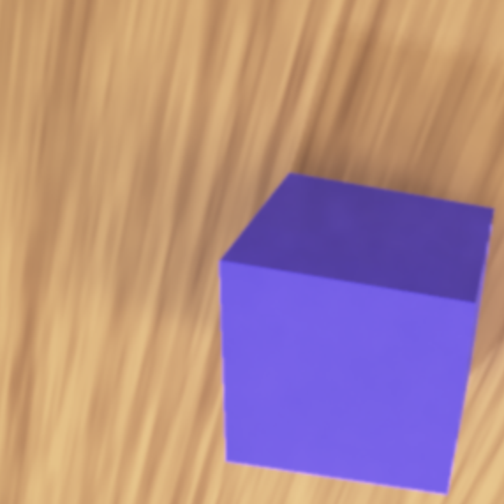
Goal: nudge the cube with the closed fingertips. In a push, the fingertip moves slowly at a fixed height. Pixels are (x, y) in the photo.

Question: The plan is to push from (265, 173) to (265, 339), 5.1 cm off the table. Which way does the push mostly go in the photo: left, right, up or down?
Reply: down

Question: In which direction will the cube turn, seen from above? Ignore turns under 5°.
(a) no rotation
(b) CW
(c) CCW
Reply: c
